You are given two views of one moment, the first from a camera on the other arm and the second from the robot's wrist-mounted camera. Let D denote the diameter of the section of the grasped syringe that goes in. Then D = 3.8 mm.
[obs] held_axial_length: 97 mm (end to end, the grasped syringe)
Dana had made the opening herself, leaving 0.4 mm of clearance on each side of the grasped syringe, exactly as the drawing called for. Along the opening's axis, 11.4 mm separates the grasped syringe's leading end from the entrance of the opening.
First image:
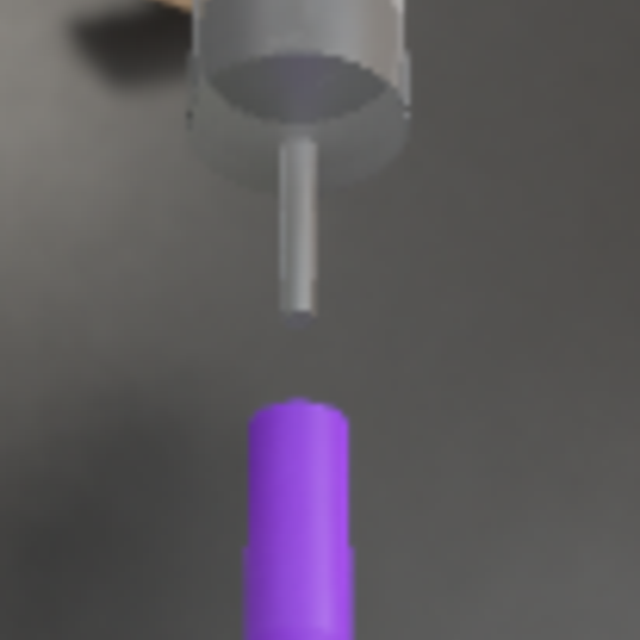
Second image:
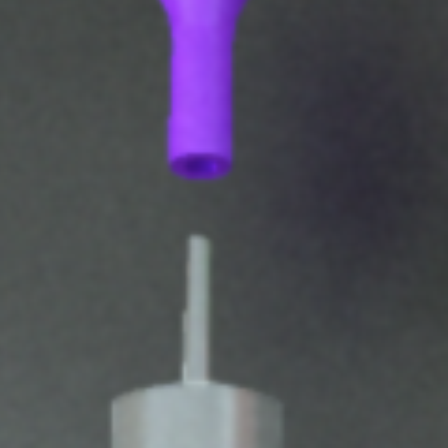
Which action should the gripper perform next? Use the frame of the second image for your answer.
It's lined up and straight, so guide it straight in.
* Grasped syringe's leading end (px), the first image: (298, 319)
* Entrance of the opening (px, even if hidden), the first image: (298, 427)
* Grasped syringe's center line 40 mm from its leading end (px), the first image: (298, 6)
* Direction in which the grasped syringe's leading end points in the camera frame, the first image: [0.00, 0.88, -0.48]
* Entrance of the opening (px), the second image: (200, 166)
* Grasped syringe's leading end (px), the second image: (199, 241)
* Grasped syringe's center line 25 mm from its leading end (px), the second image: (197, 420)
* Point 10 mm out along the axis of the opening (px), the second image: (199, 231)
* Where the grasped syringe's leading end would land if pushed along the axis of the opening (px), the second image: (200, 166)
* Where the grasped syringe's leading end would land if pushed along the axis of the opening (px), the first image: (298, 427)

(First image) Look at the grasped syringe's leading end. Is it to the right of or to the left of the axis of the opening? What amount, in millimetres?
0.0 mm

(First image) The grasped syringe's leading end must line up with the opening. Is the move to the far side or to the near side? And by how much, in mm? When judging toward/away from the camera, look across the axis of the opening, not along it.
0.0 mm
